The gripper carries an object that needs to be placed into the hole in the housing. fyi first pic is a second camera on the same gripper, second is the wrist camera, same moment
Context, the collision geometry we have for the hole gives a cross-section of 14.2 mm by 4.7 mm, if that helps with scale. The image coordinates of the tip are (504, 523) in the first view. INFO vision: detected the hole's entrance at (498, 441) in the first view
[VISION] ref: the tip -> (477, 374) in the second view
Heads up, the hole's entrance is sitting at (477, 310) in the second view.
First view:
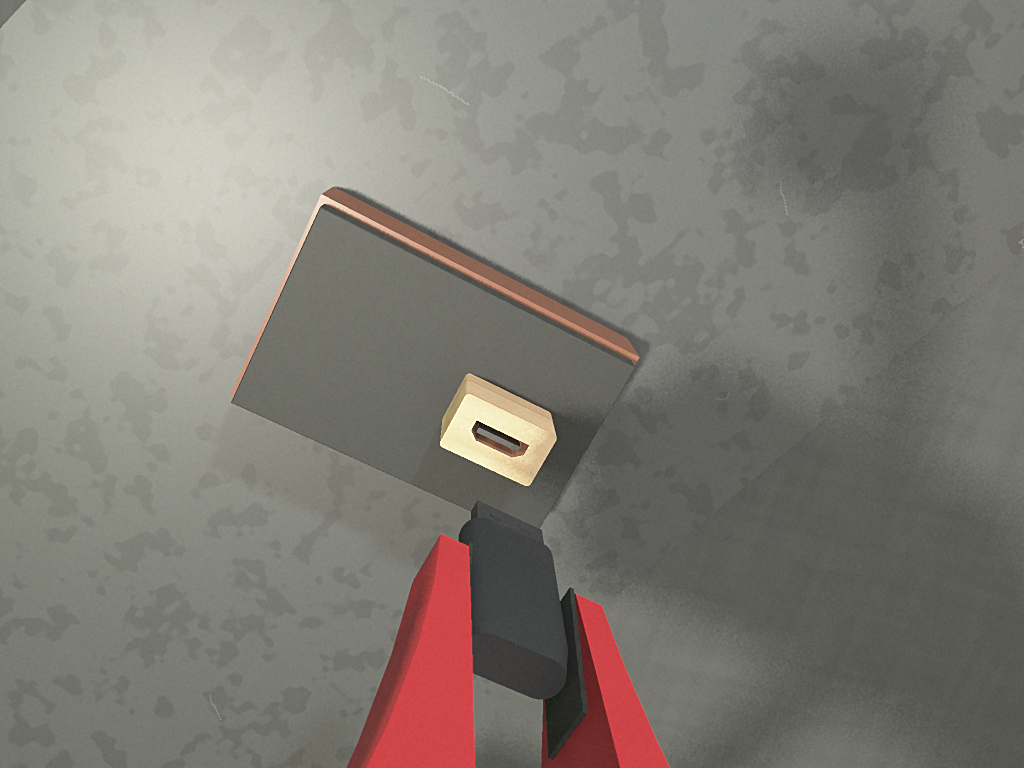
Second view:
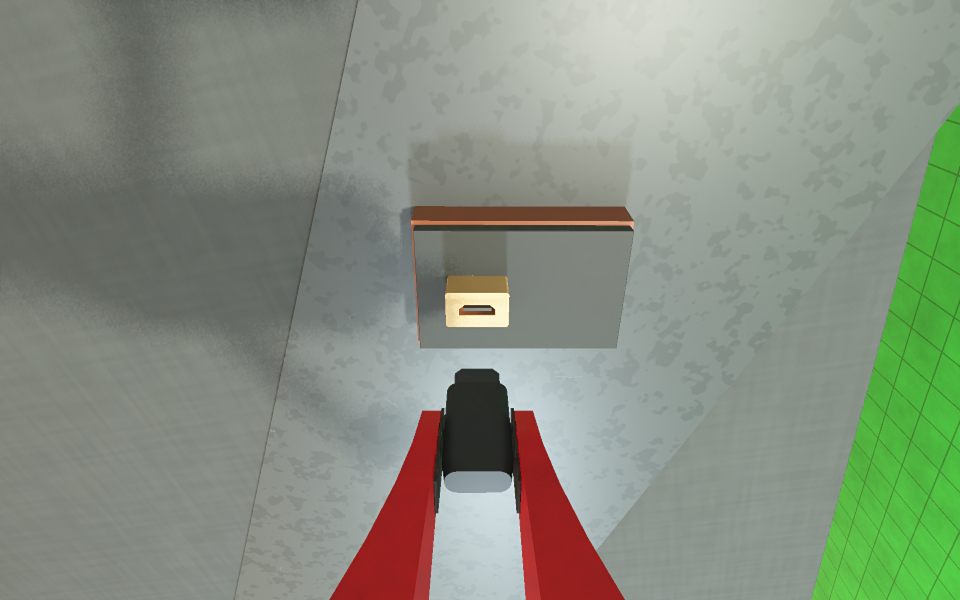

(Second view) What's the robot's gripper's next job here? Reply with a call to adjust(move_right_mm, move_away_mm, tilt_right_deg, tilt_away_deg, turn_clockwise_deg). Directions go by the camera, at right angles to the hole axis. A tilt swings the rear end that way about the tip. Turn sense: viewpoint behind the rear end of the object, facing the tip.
adjust(0.0, 0.0, 0, 0, 0)
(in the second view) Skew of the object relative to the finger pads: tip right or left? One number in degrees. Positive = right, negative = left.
0
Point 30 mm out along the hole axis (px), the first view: (502, 496)
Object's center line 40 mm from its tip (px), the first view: (512, 650)
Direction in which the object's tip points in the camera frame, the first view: [-0.04, -0.31, 0.95]
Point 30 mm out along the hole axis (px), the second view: (477, 353)
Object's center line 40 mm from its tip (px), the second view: (477, 470)
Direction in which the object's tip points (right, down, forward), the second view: [-0.01, -0.47, 0.88]
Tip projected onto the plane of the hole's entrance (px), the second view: (477, 310)
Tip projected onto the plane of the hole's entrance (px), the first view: (498, 440)
